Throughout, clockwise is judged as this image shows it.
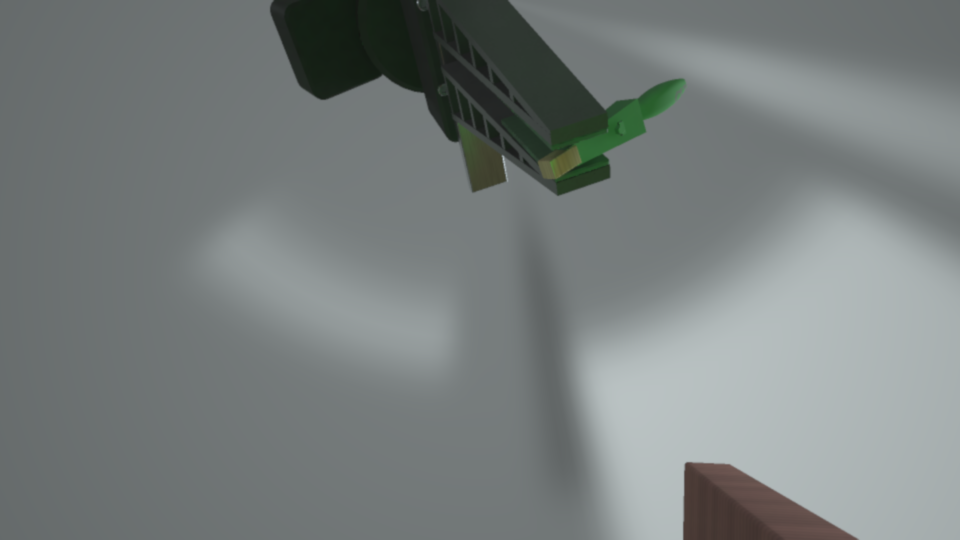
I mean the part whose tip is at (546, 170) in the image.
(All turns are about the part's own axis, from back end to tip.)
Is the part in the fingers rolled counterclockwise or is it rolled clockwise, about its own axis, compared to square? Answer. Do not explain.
Counterclockwise

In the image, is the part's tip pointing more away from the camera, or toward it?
Toward
